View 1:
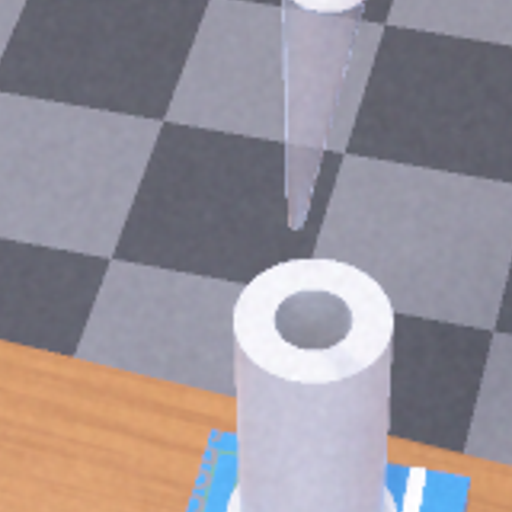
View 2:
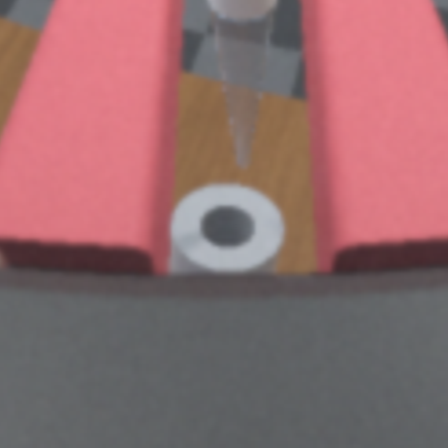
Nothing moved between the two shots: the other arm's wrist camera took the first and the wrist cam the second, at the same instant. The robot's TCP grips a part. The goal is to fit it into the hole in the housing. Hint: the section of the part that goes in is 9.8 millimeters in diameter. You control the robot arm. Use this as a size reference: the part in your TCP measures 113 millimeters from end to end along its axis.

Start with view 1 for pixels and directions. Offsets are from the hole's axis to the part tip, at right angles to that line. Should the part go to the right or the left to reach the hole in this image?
The right
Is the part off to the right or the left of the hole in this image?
The left
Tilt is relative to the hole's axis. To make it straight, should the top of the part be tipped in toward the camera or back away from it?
It should be tipped 4 degrees back away from the camera.
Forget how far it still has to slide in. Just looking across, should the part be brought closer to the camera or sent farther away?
closer
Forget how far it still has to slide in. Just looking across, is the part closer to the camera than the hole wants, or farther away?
farther away
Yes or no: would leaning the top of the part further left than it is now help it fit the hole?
yes
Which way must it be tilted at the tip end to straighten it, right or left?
right
